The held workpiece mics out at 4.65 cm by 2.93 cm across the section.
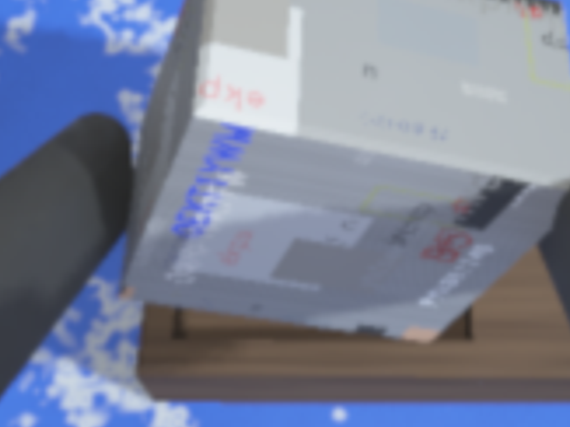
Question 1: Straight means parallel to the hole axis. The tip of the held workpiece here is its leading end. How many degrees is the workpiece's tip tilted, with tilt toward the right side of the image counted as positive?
-21.3°
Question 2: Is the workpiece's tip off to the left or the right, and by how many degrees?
The left, 21.3°
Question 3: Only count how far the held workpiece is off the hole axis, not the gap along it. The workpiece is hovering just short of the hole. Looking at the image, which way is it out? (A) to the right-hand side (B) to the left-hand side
B
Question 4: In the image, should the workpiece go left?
No
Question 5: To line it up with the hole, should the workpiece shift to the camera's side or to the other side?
the other side
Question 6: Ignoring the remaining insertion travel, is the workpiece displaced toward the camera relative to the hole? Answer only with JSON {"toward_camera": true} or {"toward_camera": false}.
{"toward_camera": true}
